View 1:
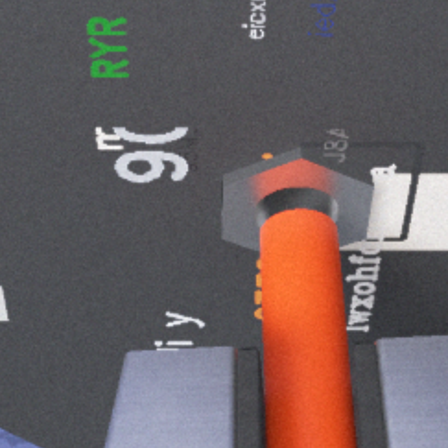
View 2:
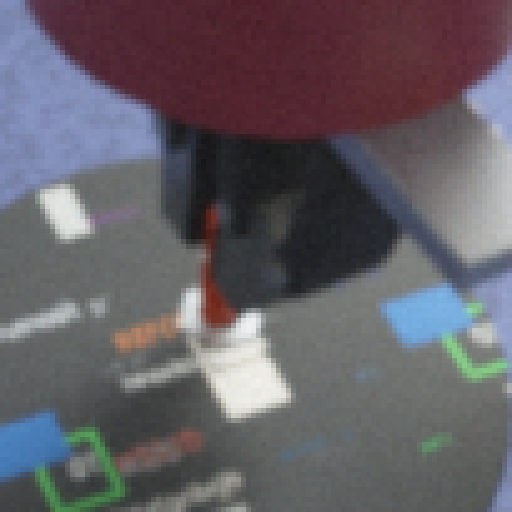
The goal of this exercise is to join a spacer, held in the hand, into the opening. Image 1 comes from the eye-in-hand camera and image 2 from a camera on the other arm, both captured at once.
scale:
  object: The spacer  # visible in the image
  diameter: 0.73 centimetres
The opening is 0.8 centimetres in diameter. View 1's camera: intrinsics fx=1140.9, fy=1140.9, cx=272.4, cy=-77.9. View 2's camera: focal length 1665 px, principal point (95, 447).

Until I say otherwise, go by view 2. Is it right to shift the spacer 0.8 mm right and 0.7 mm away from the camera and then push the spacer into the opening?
Yes. It's already straight, so go ahead.
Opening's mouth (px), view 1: (296, 213)
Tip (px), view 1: (298, 233)
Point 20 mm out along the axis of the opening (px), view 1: (308, 420)
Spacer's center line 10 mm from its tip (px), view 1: (304, 330)
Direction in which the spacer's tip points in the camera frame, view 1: [-0.03, -0.63, 0.77]
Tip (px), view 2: (216, 312)
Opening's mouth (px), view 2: (220, 314)
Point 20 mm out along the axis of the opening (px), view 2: (230, 243)
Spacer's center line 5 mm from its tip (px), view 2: (218, 294)
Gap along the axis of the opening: 1.4 mm
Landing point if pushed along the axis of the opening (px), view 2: (215, 316)
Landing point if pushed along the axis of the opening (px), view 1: (298, 220)
